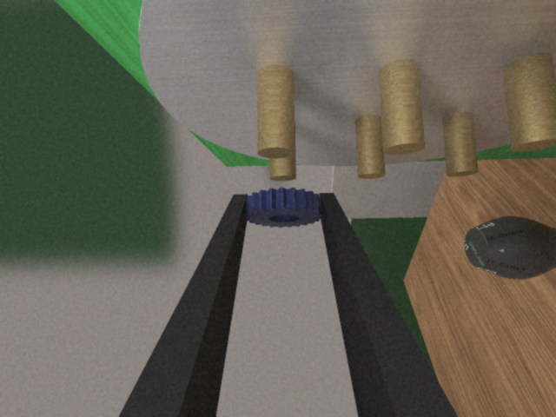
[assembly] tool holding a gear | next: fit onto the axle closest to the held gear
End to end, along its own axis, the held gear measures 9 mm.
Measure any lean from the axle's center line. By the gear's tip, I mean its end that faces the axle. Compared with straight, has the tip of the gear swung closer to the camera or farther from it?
farther
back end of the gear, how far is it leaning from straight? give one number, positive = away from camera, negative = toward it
-11°
